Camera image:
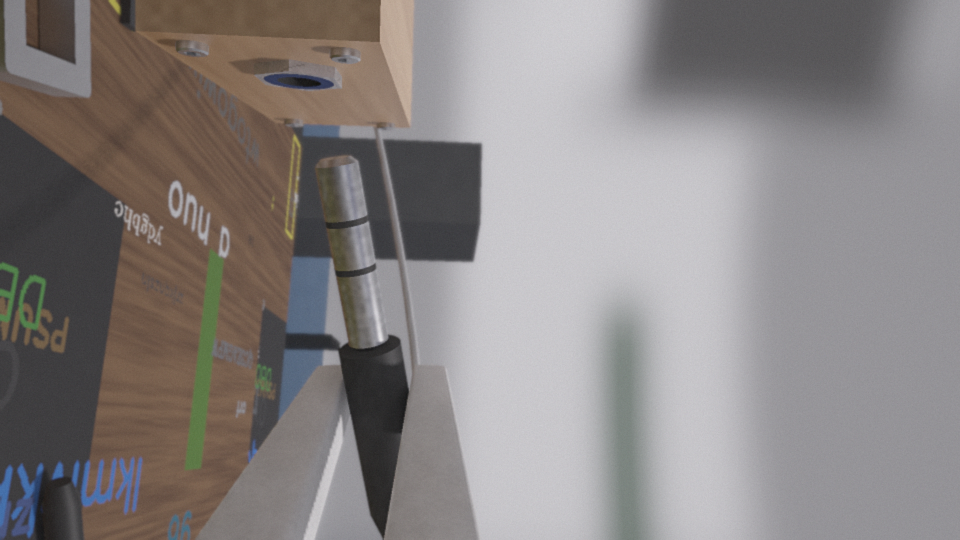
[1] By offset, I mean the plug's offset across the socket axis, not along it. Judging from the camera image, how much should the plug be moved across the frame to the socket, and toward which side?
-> 5.7 mm toward the left
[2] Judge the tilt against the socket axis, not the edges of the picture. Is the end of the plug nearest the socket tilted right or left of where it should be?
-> left
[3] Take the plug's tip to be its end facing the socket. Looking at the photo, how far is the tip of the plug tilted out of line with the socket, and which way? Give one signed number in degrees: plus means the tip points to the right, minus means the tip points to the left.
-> -12°
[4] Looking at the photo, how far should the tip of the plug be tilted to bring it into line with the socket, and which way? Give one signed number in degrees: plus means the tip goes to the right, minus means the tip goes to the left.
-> 12°
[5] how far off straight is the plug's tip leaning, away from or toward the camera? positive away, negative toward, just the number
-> -11°
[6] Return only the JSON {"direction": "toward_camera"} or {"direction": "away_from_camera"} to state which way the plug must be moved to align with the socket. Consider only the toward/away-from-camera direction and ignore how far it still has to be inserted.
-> {"direction": "away_from_camera"}
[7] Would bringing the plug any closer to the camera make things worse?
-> Yes
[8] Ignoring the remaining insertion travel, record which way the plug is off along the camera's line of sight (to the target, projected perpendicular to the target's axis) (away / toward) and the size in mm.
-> Toward, 13.4 mm
